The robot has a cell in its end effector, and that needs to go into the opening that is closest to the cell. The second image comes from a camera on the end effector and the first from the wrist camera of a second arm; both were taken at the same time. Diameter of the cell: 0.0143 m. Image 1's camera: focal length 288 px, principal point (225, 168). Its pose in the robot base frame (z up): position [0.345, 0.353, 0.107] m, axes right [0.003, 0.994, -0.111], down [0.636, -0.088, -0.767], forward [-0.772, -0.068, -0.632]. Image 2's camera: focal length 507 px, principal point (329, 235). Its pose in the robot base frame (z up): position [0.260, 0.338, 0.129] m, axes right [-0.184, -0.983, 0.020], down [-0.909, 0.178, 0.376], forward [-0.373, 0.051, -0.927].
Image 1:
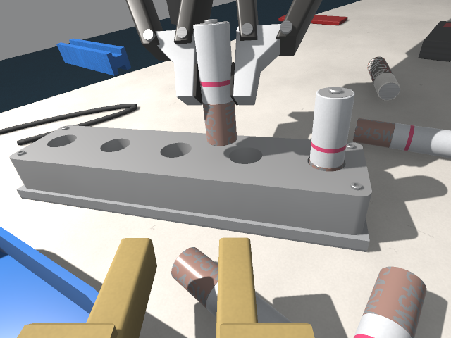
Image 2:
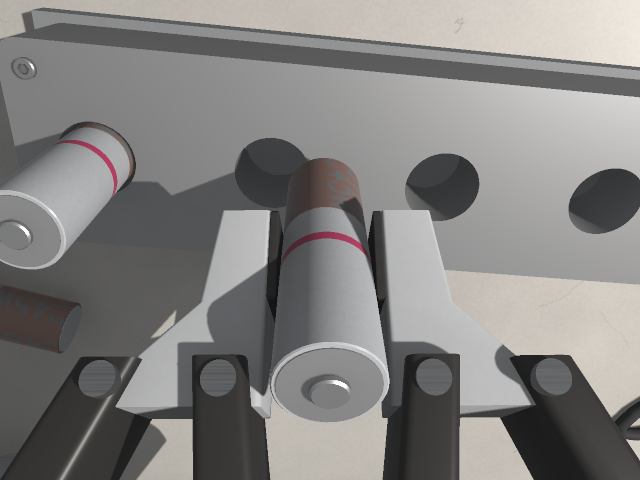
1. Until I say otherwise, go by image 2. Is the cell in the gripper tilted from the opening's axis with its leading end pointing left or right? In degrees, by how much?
left, 1°

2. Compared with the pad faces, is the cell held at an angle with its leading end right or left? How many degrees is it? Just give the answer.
left, 1°

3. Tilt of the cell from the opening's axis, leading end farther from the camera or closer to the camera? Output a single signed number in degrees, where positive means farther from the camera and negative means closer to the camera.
-3

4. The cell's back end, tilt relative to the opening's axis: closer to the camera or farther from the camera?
farther
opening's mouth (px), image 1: (245, 155)
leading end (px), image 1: (222, 140)
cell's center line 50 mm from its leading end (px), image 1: (211, 23)
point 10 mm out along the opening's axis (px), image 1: (244, 136)
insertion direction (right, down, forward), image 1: [0.07, 0.84, 0.53]
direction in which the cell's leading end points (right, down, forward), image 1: [0.08, 0.87, 0.48]
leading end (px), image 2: (323, 189)
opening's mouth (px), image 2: (272, 174)
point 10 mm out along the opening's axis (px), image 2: (267, 193)
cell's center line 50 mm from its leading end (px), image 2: (329, 387)
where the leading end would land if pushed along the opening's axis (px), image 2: (323, 174)
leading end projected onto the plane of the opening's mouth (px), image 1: (223, 154)

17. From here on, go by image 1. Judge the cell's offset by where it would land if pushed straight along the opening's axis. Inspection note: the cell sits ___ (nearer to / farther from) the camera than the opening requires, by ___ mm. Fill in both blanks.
Farther from, 2.3 mm

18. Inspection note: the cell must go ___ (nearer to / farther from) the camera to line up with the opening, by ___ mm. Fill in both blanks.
Nearer to, 2.3 mm
